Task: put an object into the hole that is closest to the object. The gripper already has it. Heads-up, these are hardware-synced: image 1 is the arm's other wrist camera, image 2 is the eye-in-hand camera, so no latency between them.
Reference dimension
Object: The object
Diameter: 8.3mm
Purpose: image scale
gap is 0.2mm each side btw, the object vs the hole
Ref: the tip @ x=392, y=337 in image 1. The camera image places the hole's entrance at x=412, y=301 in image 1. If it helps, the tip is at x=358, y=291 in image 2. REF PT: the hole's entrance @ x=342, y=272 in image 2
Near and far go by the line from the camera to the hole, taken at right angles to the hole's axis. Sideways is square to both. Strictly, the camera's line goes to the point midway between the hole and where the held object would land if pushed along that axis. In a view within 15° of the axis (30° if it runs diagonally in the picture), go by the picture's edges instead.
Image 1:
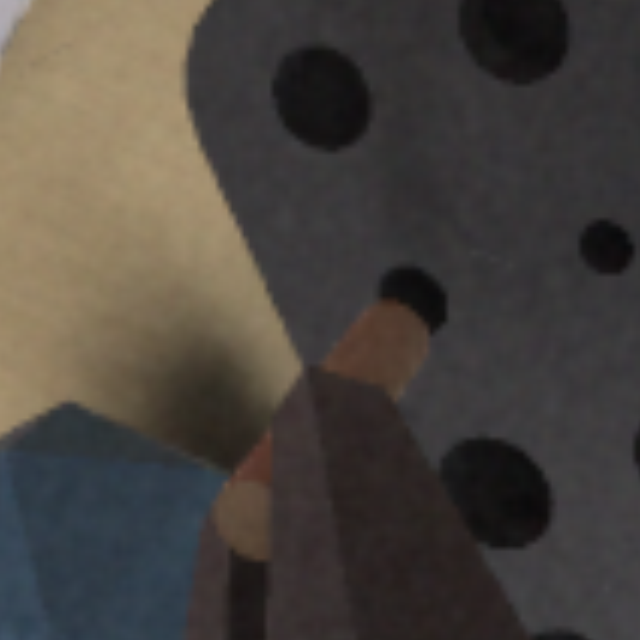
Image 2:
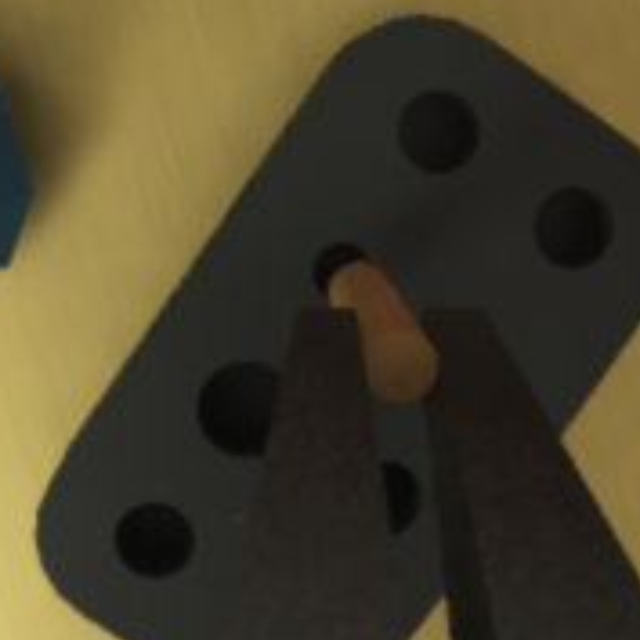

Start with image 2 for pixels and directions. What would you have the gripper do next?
Swing the object's rear end 3° to the left and 5° toward the top of the picture, pivoting on its tip. Move the object 0.002 m to the left and 0.001 m toward the top of the picture. Then guide it straight in.
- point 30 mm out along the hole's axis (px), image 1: x=289, y=424
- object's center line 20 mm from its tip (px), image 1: x=325, y=427
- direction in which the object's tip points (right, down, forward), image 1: [0.50, -0.46, 0.74]
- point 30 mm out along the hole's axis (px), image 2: x=360, y=302
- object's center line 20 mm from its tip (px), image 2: x=379, y=327
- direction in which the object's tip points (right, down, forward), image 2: [0.00, -0.21, 0.98]
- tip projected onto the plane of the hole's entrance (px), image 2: x=353, y=282
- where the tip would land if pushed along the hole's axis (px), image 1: x=429, y=299
